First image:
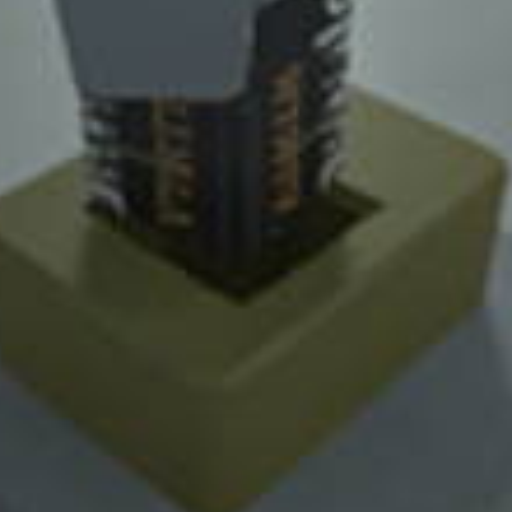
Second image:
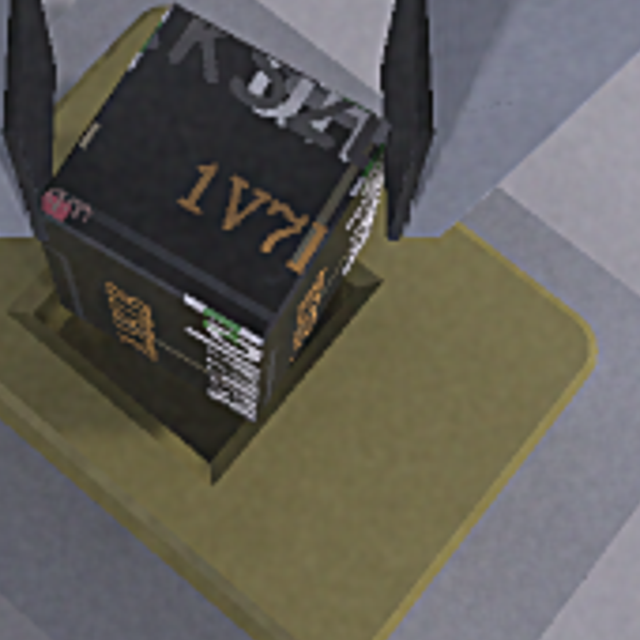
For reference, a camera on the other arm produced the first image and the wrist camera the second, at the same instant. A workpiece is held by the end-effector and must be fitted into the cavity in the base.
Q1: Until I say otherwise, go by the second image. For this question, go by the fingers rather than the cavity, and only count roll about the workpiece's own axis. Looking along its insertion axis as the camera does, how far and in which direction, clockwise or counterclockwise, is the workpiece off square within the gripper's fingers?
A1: It's 31° clockwise off square in the fingers.

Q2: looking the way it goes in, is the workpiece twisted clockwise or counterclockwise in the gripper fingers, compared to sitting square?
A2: clockwise

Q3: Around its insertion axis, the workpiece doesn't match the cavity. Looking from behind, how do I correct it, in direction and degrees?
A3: Clockwise by 9°

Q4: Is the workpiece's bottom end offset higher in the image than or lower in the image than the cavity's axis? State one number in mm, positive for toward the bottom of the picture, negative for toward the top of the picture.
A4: -2.3

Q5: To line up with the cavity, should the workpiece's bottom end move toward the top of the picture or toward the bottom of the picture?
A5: down

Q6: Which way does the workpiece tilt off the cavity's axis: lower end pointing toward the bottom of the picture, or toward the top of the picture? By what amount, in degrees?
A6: 2 degrees down
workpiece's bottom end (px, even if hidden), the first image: [218, 185]
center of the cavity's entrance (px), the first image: [235, 206]
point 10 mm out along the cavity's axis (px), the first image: [236, 143]
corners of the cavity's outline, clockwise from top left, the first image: [99, 207], [230, 134], [368, 205], [240, 295]
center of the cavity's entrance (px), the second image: [195, 296]
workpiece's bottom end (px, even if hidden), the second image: [216, 271]
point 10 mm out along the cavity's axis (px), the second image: [196, 272]
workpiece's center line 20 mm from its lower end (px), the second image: [216, 212]
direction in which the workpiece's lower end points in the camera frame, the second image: [0.00, 0.37, 0.93]
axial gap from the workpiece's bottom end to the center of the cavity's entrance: 1.7 mm
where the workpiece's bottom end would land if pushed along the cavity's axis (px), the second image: [216, 275]
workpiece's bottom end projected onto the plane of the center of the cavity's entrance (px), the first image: [218, 196]
